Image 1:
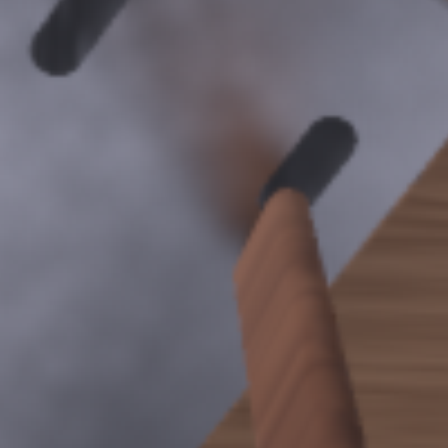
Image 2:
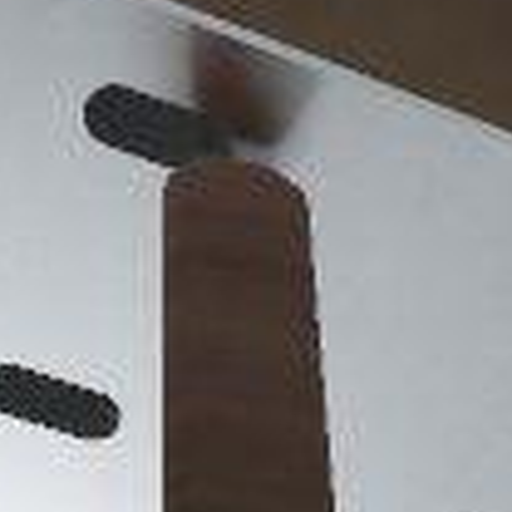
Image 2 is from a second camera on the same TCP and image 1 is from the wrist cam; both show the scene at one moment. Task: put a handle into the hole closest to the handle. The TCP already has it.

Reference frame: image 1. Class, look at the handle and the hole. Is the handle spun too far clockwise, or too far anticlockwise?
anticlockwise
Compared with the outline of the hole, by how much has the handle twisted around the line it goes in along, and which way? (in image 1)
Anticlockwise, 11°.
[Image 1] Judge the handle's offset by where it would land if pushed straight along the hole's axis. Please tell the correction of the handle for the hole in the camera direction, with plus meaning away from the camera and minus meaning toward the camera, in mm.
-4.3 mm
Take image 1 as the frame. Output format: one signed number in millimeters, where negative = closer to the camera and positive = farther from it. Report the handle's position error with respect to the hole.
4.3
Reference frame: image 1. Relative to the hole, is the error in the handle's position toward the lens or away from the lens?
Away from the lens
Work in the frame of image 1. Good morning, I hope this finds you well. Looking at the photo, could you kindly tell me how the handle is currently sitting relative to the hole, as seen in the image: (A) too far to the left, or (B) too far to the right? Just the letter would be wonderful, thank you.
A
